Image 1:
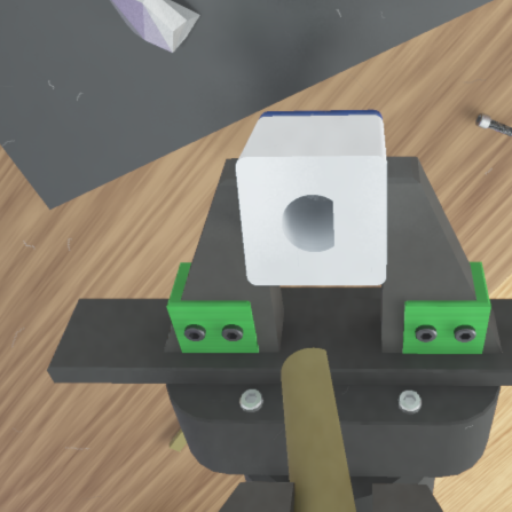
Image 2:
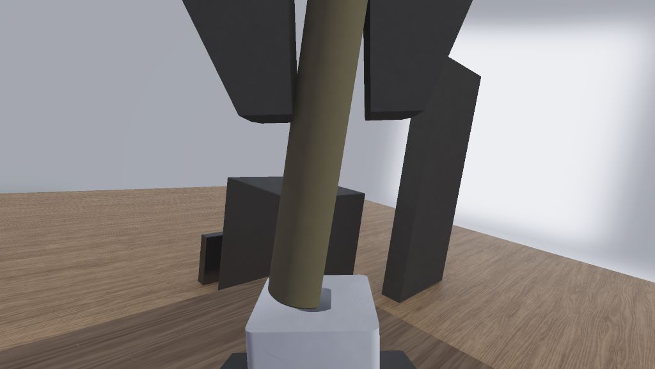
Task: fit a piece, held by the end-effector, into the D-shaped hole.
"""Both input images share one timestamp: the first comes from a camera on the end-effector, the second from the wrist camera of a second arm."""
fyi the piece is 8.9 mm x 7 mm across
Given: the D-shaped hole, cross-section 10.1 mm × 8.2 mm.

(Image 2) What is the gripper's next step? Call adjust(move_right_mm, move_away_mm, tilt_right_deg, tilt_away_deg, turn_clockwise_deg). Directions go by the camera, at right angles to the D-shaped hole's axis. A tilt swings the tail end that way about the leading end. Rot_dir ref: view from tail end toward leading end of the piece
adjust(2.3, 19.4, -10, 1, 0)
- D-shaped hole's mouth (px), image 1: (313, 223)
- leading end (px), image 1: (310, 370)
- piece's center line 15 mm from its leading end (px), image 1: (321, 448)
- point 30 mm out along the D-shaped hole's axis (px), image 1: (293, 351)
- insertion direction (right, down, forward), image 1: [0.04, -0.41, 0.91]
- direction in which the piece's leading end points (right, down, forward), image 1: [-0.14, -0.40, 0.91]
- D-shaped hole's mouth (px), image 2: (315, 298)
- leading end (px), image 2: (300, 293)
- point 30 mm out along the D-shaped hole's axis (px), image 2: (310, 144)
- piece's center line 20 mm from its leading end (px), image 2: (323, 145)
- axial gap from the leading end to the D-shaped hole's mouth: 10.6 mm
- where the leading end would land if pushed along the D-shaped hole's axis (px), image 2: (303, 365)
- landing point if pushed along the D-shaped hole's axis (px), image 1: (315, 326)
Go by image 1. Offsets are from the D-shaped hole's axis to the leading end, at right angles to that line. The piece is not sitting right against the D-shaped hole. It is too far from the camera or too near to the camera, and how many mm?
Too far from the camera, by 19.4 mm.
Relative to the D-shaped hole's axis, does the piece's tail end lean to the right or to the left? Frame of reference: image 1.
right
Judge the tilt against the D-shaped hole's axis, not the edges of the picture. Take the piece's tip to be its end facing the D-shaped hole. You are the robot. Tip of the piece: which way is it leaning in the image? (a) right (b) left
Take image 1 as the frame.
b
